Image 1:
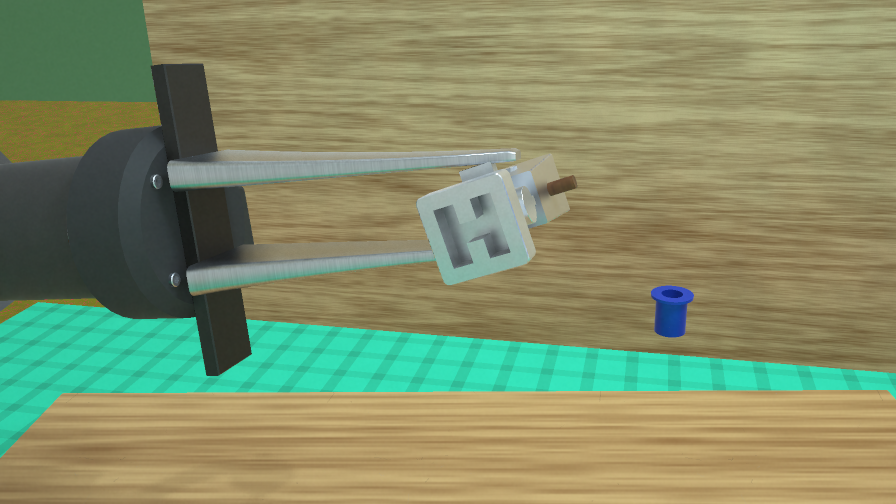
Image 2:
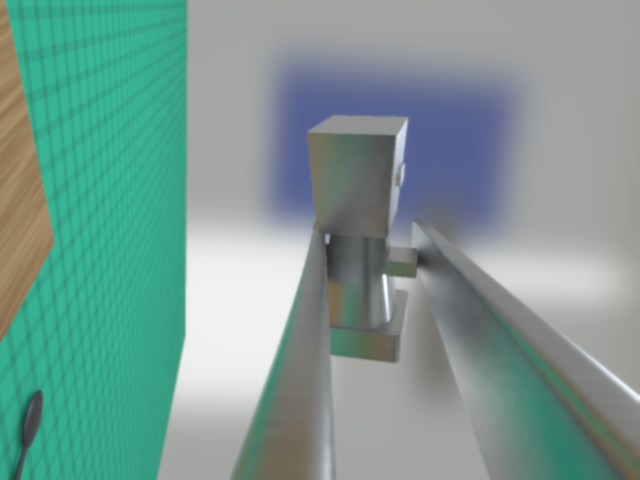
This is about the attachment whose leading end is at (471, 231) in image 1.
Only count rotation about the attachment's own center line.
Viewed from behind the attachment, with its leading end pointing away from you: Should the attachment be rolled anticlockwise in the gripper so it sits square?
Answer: yes
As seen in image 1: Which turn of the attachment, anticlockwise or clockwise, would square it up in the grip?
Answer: clockwise
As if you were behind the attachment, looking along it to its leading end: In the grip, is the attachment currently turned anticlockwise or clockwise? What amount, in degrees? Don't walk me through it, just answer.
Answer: 14° clockwise
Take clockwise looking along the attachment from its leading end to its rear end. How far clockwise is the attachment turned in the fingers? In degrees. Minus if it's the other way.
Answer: -14
